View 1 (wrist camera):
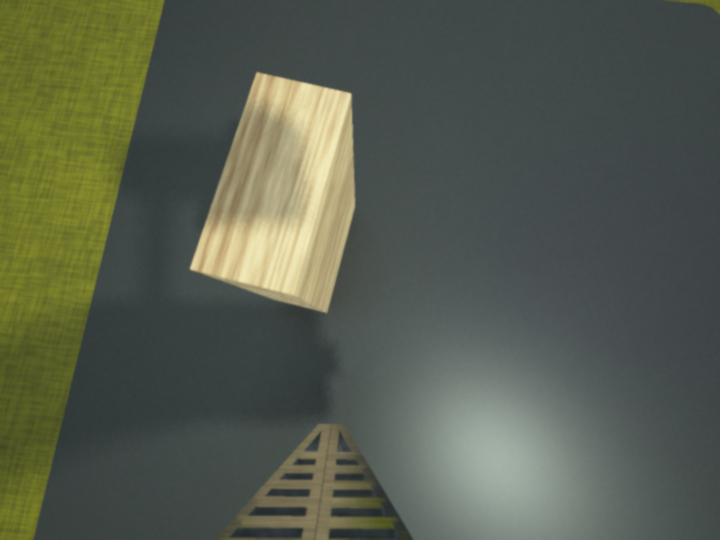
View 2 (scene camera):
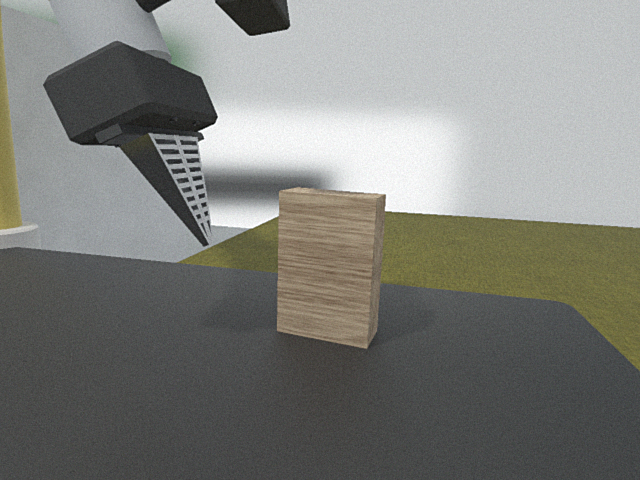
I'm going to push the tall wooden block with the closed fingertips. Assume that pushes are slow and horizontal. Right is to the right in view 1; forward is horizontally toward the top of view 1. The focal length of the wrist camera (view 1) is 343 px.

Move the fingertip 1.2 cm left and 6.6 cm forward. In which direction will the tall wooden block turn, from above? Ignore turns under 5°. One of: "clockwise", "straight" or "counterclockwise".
straight
